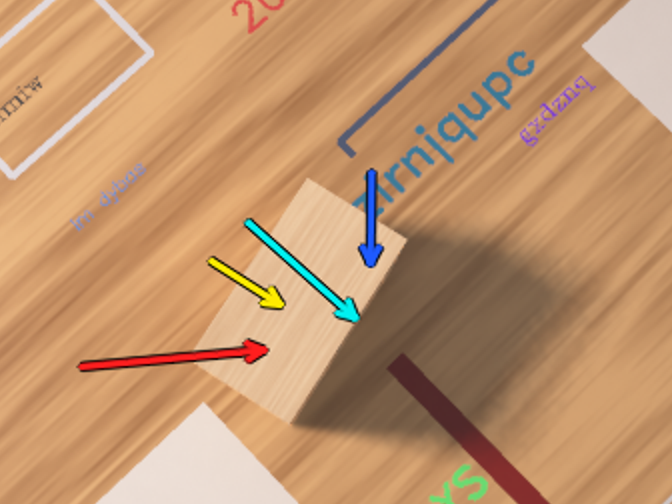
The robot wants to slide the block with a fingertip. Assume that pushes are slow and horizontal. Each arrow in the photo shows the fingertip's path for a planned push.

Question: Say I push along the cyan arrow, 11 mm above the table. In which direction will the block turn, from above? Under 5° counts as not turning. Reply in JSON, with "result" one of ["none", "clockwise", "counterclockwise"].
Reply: {"result": "clockwise"}
